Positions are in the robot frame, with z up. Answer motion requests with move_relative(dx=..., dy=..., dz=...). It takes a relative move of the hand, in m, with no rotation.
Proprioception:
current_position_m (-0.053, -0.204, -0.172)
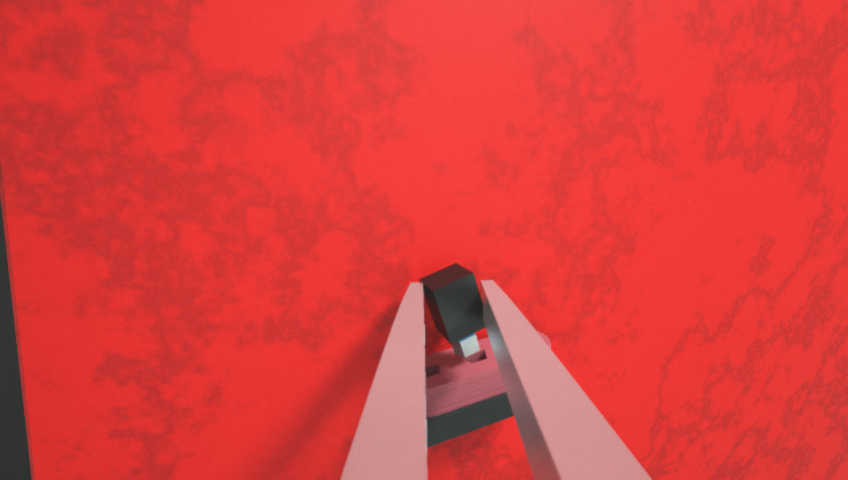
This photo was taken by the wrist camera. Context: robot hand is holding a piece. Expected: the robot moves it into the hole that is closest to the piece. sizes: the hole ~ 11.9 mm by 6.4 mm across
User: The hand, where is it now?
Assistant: (-0.053, -0.204, -0.172)

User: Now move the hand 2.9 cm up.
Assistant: move_relative(dx=0.000, dy=0.000, dz=0.029)
